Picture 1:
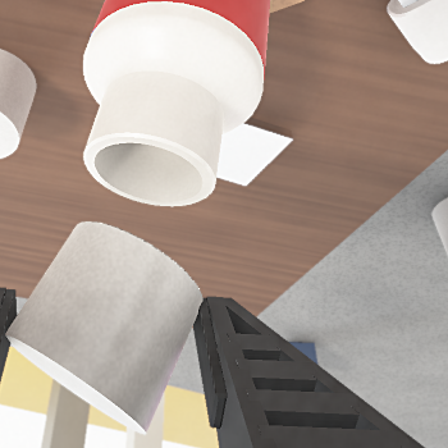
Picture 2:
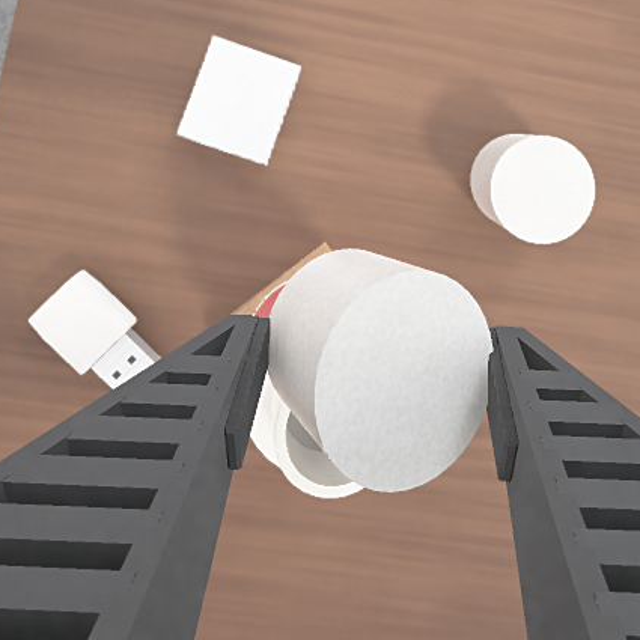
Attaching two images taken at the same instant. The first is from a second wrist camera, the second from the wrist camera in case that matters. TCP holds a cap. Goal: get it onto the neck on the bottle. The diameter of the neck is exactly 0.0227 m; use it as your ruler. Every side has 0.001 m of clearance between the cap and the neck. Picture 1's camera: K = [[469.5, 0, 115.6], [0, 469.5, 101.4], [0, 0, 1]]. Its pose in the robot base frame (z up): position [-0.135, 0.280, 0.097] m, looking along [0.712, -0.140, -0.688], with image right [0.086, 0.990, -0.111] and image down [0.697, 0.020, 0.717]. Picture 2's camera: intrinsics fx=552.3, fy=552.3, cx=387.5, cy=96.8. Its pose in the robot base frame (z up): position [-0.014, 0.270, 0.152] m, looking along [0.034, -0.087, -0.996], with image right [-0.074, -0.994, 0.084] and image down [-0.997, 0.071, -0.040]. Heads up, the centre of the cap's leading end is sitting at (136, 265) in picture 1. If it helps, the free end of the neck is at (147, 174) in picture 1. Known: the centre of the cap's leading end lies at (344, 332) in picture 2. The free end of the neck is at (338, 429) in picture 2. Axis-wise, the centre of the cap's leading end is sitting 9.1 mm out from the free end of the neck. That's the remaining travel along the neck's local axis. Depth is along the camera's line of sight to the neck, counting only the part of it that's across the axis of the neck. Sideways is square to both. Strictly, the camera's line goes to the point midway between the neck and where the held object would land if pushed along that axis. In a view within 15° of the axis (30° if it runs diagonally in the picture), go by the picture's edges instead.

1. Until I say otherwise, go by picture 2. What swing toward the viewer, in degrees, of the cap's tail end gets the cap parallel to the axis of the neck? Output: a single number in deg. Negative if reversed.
7
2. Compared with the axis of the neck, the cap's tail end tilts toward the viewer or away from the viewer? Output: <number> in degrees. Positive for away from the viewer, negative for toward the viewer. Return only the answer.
7
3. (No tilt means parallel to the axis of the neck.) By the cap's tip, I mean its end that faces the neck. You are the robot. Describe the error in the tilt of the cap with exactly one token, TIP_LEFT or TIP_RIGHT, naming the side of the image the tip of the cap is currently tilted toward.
TIP_LEFT
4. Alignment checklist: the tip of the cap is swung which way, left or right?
left
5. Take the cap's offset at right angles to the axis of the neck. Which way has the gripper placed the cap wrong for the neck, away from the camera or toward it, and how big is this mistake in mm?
Toward the camera, 18 mm.
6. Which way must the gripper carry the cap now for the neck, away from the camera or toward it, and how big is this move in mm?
Away from the camera, 18 mm.
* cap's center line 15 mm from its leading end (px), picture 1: (95, 341)
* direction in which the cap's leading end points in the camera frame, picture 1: [0.49, -0.68, 0.54]
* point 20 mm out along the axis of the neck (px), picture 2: (356, 490)
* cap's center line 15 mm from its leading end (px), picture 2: (386, 360)
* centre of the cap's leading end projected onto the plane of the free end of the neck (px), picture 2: (337, 318)
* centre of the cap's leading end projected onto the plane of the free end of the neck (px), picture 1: (146, 221)
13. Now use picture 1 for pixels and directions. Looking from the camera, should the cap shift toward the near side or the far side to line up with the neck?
Near side
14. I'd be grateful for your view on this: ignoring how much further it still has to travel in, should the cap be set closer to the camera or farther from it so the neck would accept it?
closer
